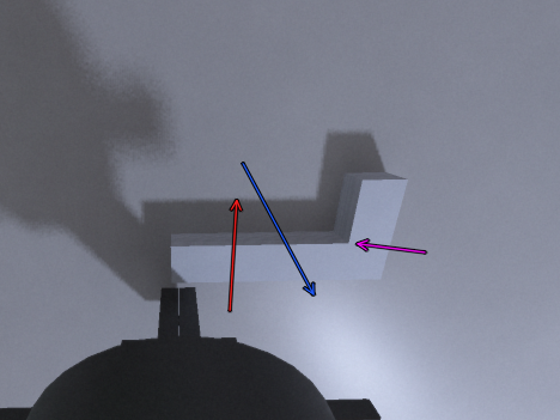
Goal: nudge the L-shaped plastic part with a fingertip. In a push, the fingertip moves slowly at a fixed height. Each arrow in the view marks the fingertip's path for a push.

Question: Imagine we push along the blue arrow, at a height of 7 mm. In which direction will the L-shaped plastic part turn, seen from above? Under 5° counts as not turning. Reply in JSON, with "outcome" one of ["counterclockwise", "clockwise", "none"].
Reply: {"outcome": "counterclockwise"}
